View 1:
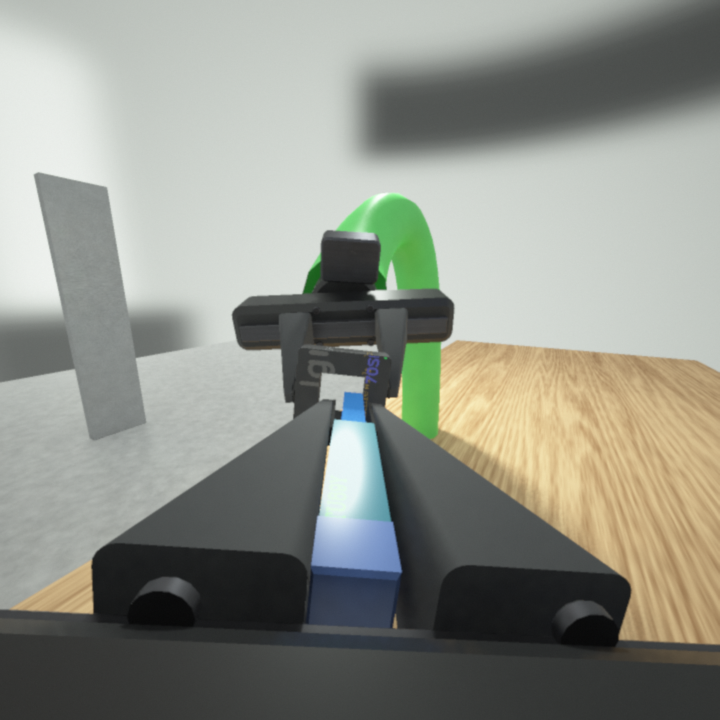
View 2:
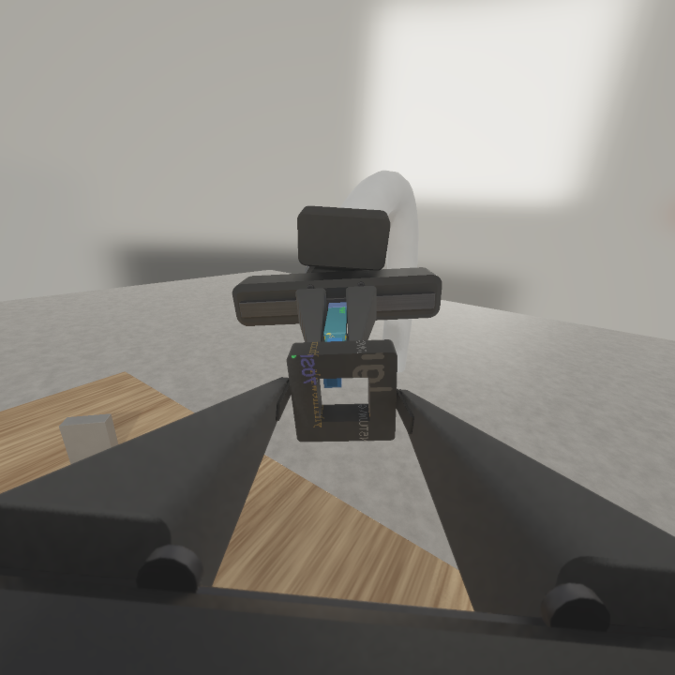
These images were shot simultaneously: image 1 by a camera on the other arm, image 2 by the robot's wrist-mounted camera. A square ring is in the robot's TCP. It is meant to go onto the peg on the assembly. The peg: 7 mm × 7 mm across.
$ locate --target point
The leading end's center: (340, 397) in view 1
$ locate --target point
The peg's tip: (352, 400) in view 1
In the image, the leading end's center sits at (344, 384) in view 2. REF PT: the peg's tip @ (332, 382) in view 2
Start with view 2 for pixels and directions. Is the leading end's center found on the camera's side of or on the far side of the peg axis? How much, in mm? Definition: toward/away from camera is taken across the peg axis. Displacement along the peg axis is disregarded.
0 mm

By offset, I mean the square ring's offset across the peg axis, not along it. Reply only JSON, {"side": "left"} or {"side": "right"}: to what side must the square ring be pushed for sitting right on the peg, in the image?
{"side": "left"}

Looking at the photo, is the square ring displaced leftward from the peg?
No

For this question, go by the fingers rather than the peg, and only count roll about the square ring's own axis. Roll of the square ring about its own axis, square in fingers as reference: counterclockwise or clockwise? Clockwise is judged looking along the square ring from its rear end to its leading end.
Counterclockwise
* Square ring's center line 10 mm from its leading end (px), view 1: (341, 390)
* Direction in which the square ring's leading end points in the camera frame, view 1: [0.02, 0.18, -0.98]
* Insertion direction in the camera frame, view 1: [0.02, 0.18, -0.98]
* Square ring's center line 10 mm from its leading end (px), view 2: (343, 399)
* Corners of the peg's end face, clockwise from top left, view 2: (326, 377), (337, 377), (337, 386), (327, 386)
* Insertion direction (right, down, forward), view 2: [0.03, -0.40, 0.92]
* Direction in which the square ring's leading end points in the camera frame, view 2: [0.03, -0.40, 0.92]
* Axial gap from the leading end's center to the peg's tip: 2 mm
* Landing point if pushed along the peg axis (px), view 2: (344, 381)
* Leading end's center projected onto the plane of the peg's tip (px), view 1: (340, 398)

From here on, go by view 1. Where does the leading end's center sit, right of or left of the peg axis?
Left

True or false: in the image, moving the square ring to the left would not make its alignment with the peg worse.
False
